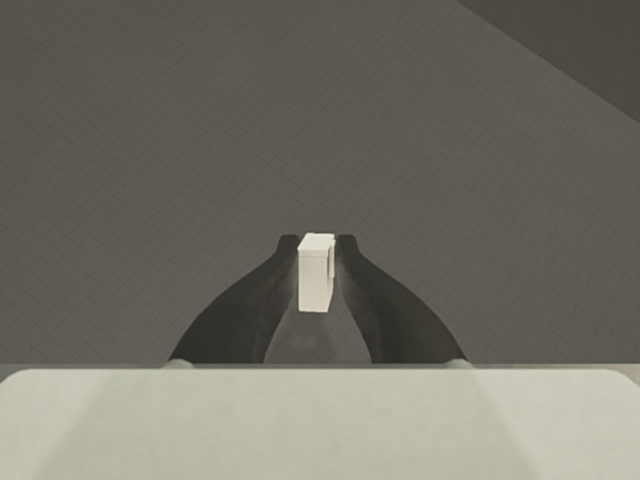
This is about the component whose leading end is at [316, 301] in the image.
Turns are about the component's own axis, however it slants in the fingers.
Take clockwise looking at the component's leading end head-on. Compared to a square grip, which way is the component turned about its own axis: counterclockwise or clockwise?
Counterclockwise
